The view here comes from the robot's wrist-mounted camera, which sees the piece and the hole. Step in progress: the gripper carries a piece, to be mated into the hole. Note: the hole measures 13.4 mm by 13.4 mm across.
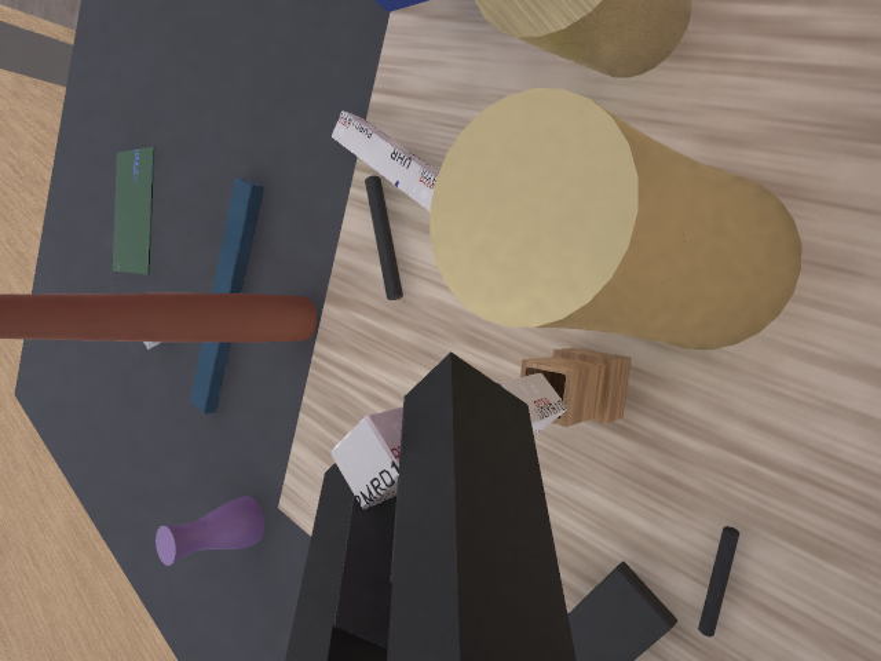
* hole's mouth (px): (543, 392)
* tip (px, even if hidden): (539, 403)
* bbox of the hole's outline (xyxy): [520, 366, 566, 419]
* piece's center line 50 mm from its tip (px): (441, 436)
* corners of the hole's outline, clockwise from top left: (526, 366), (566, 374), (560, 419), (520, 409)
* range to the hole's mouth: 18.1 cm
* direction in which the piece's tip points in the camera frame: [0.57, -0.05, 0.82]
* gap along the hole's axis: 5.8 mm
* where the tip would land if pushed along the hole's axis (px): (548, 400)

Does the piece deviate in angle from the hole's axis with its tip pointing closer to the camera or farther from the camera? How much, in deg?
farther, 3°

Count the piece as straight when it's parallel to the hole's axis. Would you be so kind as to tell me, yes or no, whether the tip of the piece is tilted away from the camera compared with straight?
Yes

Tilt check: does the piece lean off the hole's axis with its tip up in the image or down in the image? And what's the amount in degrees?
up, 3°

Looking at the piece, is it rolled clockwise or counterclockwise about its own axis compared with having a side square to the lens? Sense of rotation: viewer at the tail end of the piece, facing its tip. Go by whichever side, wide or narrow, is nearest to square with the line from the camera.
counterclockwise

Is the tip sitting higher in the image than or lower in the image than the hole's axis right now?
lower

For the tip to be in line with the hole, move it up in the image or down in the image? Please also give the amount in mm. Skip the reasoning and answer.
up, 2.7 mm

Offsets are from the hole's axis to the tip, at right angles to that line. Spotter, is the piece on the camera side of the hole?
Yes

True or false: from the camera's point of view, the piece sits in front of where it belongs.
True
